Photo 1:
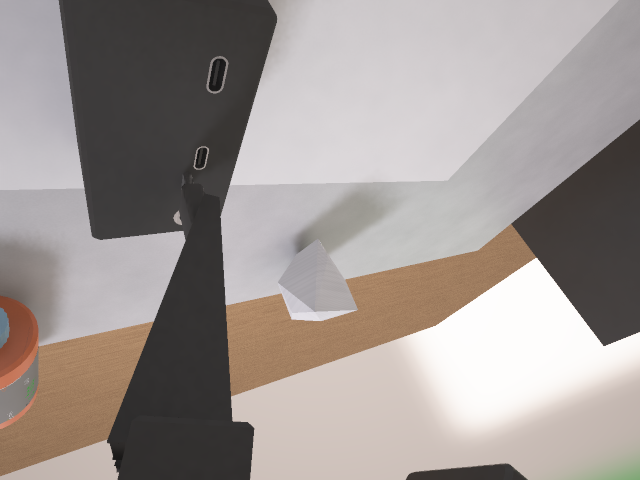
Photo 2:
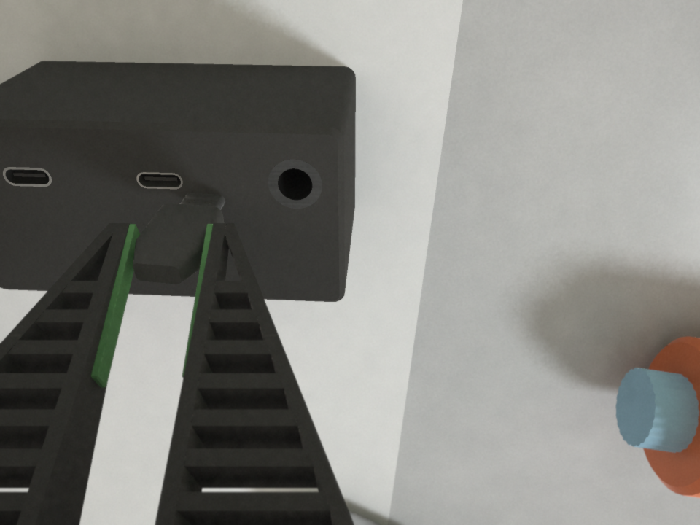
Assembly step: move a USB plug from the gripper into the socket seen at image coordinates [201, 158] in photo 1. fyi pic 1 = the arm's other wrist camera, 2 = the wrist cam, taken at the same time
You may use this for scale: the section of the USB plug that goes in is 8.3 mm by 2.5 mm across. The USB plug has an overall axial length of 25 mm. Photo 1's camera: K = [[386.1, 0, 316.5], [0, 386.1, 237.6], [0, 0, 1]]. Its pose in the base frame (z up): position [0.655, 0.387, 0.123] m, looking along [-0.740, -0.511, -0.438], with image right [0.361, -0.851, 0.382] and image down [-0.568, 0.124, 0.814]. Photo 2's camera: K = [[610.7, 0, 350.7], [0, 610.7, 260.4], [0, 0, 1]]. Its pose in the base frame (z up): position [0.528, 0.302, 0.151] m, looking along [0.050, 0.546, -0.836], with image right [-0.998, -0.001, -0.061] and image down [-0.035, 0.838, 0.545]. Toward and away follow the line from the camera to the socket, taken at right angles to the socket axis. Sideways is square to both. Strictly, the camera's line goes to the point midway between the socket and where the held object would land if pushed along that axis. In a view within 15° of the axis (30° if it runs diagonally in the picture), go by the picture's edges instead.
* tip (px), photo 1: [186, 181]
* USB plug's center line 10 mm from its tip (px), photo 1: [192, 205]
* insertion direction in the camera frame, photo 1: [-0.38, -0.81, 0.44]
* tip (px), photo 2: [205, 198]
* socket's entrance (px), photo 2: [159, 180]
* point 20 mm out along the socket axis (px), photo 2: [122, 230]
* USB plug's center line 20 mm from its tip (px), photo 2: [168, 256]
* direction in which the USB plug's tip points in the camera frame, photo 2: [0.14, -0.59, 0.79]
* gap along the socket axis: 0.5 mm
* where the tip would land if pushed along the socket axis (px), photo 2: [206, 197]
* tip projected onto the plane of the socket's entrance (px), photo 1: [185, 180]

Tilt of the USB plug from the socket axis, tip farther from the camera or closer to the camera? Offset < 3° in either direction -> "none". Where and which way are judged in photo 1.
farther

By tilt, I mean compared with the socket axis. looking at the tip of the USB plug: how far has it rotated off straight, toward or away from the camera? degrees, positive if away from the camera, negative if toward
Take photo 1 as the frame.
+5.7°

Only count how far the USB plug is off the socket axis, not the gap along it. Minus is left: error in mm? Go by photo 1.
-6.2 mm

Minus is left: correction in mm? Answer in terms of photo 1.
6.2 mm

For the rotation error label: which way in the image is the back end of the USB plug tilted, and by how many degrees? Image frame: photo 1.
Left, 2.0°

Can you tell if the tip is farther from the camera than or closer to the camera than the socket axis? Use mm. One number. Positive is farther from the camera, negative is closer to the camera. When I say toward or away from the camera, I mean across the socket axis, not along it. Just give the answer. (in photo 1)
7.5

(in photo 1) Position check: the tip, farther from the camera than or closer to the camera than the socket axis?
farther
